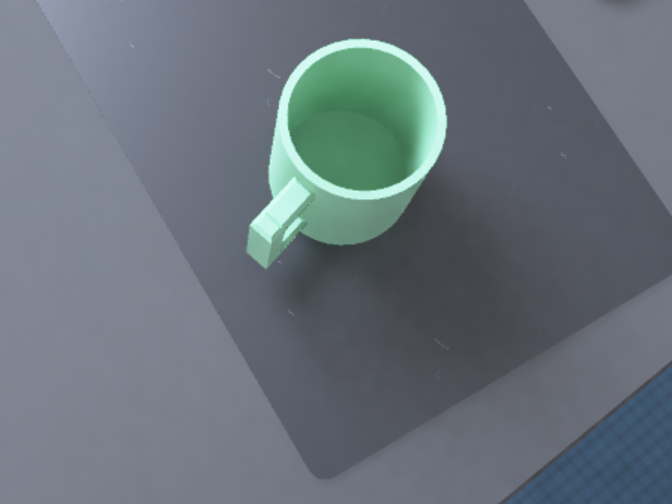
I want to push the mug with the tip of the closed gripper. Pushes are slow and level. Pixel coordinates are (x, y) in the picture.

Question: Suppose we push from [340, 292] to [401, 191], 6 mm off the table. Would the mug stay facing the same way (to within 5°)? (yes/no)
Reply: no
